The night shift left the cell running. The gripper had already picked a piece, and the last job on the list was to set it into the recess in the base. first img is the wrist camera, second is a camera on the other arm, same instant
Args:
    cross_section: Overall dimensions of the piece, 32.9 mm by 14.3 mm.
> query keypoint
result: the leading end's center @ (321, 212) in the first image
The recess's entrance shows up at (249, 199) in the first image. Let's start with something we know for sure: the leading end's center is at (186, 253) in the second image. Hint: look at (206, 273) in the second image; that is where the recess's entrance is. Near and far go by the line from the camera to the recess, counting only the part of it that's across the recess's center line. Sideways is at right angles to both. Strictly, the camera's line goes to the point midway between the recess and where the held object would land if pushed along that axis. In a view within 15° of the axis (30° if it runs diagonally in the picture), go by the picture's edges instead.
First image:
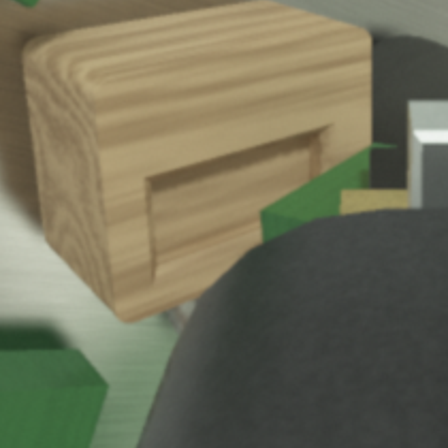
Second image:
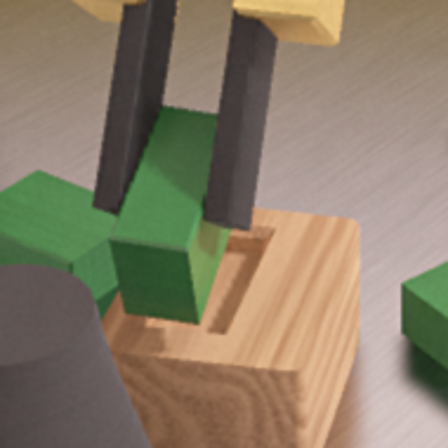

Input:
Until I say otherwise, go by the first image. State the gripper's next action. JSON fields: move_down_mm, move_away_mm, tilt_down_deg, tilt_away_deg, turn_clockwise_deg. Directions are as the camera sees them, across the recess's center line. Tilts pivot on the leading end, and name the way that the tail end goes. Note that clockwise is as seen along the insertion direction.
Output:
{"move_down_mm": 4.4, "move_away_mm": -6.4, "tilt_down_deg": 15, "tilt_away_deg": -11, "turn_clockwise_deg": 0}
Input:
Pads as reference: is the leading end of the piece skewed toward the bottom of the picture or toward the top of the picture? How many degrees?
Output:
Unclear from this view: probably between 17 deg up and 28 deg down. A closer look or another angle would help.
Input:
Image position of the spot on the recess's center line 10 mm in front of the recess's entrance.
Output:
(282, 220)
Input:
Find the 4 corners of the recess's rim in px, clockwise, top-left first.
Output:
(156, 186), (326, 135), (328, 210), (163, 270)
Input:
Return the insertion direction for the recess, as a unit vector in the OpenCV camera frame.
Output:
[-0.64, -0.22, 0.73]
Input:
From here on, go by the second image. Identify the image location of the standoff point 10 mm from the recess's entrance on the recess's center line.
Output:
(203, 233)
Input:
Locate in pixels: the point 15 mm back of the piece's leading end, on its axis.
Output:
(179, 206)
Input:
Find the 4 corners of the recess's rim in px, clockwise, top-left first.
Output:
(194, 224), (264, 231), (219, 327), (142, 319)
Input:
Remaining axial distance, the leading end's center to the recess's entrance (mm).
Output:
10 mm
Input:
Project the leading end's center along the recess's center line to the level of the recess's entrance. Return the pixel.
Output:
(190, 295)
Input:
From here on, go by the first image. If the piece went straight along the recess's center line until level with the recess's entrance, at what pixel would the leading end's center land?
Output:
(286, 191)
